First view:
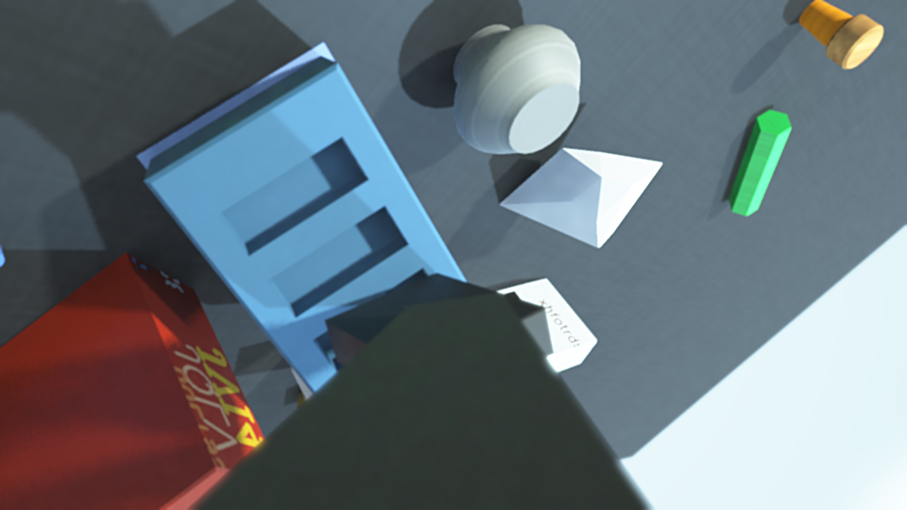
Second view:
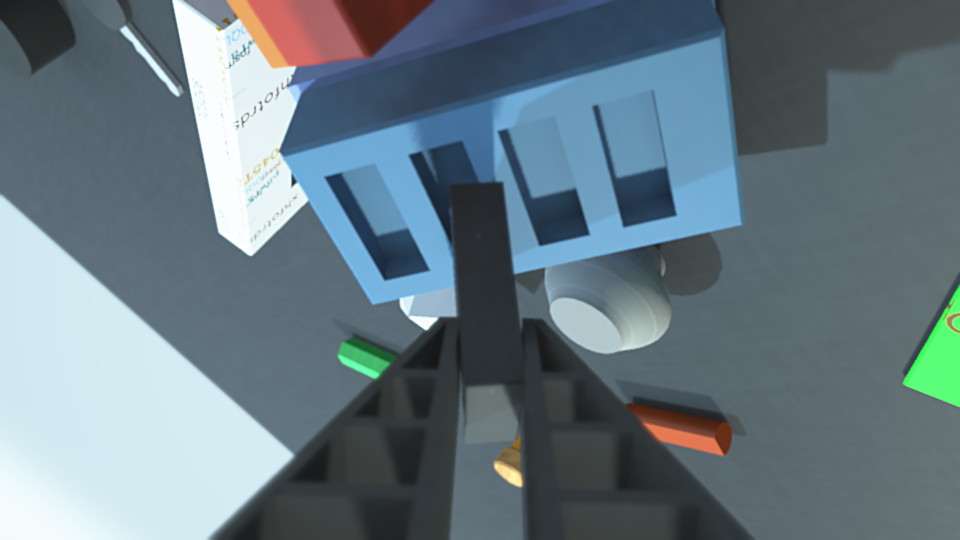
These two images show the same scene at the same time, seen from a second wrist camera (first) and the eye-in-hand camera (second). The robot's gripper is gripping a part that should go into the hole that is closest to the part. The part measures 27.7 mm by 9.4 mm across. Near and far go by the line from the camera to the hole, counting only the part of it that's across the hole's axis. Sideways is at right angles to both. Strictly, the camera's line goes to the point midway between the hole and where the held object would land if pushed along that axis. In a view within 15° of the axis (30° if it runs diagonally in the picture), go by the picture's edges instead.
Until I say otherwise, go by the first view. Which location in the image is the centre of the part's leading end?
[387, 314]
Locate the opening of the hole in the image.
[380, 321]
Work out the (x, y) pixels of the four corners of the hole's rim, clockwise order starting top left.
[312, 340], [423, 267], [445, 302], [337, 374]
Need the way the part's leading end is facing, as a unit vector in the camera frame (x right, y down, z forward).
[-0.54, -0.14, 0.83]
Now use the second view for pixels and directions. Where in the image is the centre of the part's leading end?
[476, 226]
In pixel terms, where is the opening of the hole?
[461, 206]
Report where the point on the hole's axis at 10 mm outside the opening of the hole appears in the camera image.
[458, 241]
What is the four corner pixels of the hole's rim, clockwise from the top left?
[407, 154], [462, 140], [508, 253], [460, 264]
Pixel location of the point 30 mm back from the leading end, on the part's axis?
[489, 372]
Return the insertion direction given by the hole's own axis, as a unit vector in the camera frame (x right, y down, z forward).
[0.03, -0.69, 0.72]
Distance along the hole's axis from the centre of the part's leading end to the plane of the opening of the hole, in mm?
4.2 mm
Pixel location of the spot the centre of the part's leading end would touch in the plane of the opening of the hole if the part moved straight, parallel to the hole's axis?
[476, 212]
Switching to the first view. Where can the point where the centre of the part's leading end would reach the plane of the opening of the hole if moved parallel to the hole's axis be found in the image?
[383, 307]
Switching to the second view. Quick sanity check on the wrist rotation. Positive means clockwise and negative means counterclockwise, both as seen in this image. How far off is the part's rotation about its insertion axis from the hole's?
18.4°
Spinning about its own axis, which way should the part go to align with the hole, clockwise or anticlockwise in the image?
It should go anticlockwise.
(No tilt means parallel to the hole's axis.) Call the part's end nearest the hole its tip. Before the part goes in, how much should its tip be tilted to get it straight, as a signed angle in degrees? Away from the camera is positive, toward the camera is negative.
+15.0°
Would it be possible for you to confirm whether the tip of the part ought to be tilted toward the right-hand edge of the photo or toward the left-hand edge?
It ought to be tilted toward the right-hand edge.
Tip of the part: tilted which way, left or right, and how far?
6.7° to the left
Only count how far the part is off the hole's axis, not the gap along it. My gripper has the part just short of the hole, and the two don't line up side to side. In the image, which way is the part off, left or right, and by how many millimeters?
Right, 3.1 mm
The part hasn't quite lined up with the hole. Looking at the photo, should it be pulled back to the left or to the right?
It should be pulled back to the left.
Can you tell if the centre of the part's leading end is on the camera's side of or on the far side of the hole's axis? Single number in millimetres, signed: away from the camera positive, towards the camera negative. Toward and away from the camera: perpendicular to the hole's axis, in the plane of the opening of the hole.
+1.2
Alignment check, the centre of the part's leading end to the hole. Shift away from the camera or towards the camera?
Towards
